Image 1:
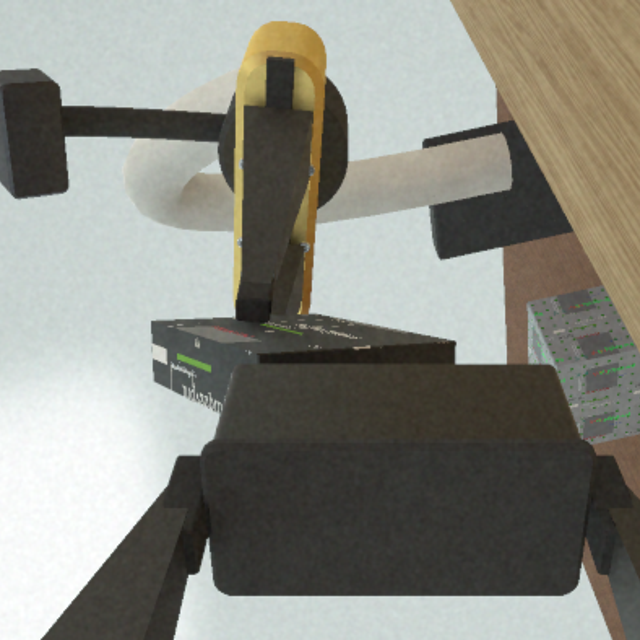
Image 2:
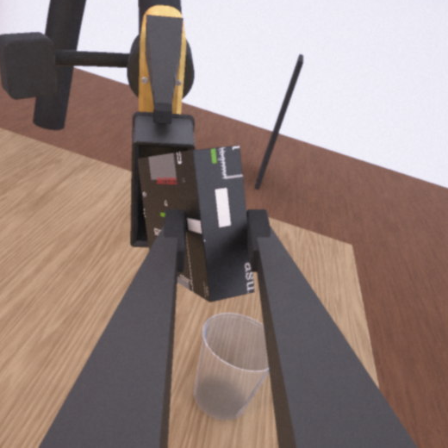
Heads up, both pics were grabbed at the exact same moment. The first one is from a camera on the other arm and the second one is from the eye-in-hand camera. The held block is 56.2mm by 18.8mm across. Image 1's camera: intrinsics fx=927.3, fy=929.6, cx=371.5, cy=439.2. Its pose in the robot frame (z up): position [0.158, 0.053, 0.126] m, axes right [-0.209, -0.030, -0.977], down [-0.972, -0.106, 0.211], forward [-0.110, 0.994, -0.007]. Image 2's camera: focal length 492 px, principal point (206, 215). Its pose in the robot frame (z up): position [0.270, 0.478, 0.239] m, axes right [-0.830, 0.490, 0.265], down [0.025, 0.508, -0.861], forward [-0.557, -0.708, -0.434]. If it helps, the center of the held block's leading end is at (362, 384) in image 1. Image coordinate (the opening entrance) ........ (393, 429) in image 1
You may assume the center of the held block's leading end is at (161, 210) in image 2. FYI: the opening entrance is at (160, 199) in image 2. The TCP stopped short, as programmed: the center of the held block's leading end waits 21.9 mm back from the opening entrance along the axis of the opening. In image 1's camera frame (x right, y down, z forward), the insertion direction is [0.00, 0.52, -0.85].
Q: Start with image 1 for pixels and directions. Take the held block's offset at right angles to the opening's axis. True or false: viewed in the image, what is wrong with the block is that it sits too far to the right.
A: False
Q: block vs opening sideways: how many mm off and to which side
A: 7.2 mm, left
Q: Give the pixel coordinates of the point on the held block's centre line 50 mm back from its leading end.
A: (278, 358)
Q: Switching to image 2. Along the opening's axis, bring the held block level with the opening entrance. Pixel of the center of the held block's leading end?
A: (161, 188)
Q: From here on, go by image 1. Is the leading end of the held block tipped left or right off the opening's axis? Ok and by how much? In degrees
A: Right, 30 degrees
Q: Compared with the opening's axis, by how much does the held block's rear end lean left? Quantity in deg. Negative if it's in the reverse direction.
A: 30
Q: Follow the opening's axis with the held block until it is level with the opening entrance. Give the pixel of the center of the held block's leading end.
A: (362, 430)
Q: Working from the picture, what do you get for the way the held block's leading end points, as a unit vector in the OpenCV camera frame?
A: [0.50, 0.20, -0.84]
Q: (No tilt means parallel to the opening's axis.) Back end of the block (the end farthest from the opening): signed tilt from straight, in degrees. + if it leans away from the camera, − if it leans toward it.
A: 17°
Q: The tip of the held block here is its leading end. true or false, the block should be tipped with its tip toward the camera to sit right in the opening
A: false
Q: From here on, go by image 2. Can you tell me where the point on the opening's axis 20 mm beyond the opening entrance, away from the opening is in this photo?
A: (160, 219)
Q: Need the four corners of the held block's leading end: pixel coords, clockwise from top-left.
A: (137, 158), (172, 155), (184, 259), (151, 266)
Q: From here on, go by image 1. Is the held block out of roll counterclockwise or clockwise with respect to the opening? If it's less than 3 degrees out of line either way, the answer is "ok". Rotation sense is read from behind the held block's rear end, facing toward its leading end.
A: Counterclockwise
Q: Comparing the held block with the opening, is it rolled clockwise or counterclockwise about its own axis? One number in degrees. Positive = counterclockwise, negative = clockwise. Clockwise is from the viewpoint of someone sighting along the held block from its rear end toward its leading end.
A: 6
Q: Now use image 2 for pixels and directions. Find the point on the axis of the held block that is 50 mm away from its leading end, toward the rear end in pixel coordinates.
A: (195, 217)
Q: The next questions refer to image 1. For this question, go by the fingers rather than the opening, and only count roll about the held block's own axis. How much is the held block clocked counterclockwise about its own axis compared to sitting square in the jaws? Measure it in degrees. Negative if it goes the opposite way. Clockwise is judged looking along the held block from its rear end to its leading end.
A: 7
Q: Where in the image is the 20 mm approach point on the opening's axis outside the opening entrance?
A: (391, 387)
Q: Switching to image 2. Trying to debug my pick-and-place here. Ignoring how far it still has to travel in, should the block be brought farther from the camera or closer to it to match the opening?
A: Farther
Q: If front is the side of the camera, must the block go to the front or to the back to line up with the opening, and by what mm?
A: To the back, 7.1 mm.
